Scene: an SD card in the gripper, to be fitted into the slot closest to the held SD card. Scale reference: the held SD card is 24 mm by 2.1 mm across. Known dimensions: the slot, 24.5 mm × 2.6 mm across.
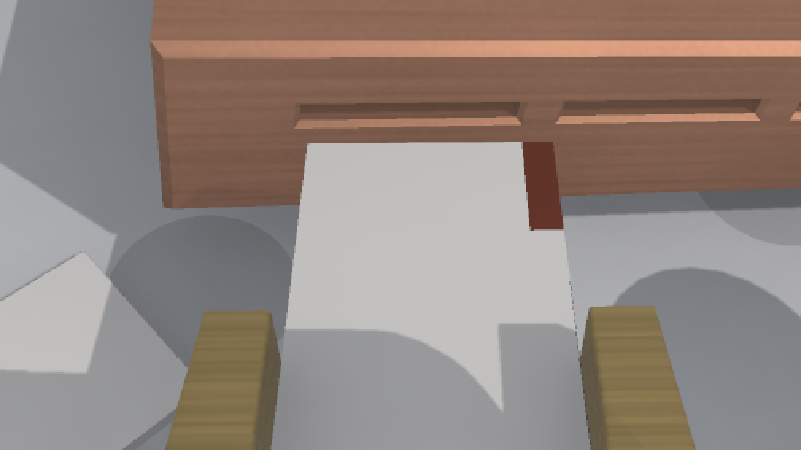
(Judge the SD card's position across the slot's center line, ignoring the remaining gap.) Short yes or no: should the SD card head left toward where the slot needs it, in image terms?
Yes

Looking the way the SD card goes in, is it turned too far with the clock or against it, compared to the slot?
Against it

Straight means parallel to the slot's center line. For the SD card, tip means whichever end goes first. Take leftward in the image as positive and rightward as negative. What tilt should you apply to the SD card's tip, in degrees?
7.6°

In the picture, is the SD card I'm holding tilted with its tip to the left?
No

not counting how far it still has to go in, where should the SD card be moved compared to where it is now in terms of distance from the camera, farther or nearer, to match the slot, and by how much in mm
farther, 6 mm

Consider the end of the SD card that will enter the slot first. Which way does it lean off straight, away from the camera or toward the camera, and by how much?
Away from the camera, 1.8°
